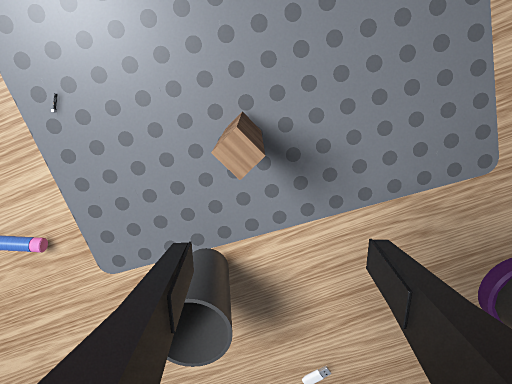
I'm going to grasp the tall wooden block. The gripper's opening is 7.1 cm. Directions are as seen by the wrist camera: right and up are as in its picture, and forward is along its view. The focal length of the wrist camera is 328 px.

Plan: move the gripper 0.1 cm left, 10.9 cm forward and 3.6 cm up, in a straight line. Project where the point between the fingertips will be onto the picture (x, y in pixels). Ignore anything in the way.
(267, 177)

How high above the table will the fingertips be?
9.8 cm

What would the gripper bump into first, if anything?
Nothing

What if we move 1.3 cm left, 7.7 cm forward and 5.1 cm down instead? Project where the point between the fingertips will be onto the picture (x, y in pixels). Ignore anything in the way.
(250, 311)

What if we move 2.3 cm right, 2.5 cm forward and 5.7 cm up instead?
(323, 126)
